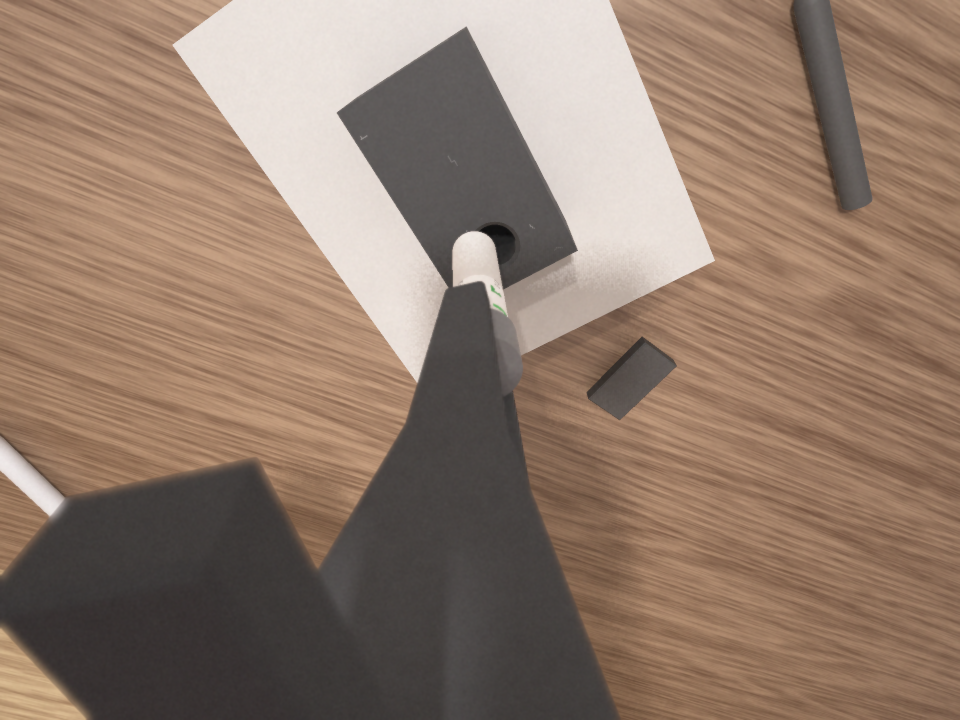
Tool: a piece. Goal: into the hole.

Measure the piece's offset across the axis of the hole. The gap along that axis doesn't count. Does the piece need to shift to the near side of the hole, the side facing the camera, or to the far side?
far
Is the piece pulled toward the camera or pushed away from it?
pulled
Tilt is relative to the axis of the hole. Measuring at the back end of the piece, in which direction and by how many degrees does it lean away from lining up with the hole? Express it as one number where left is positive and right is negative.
-2°
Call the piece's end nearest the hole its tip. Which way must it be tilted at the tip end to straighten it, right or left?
right
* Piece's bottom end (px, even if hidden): (474, 251)
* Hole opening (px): (494, 246)
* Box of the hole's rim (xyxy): [473, 225, 516, 266]
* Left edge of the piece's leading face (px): (454, 251)
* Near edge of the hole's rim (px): (494, 225)
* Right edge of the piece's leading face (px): (493, 250)
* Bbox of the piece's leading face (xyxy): [454, 232, 493, 269]
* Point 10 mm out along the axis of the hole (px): (495, 257)
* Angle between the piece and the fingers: 3°
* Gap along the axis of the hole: 9.0 mm
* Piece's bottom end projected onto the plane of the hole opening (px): (474, 241)
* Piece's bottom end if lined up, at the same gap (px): (495, 256)
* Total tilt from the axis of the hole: 3°
